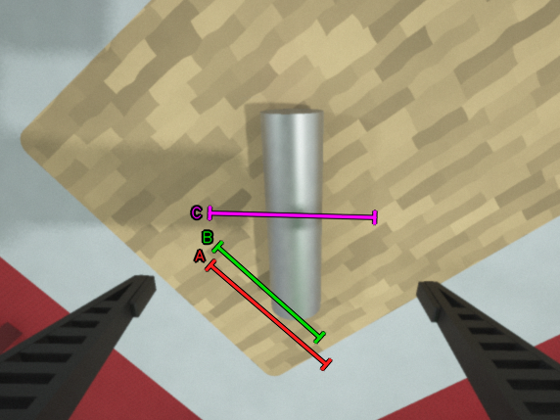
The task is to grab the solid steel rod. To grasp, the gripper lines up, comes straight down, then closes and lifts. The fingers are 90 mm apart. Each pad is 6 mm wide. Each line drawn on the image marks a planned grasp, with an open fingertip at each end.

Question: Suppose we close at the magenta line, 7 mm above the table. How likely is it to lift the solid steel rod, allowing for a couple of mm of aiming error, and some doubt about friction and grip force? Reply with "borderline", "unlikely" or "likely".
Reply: likely
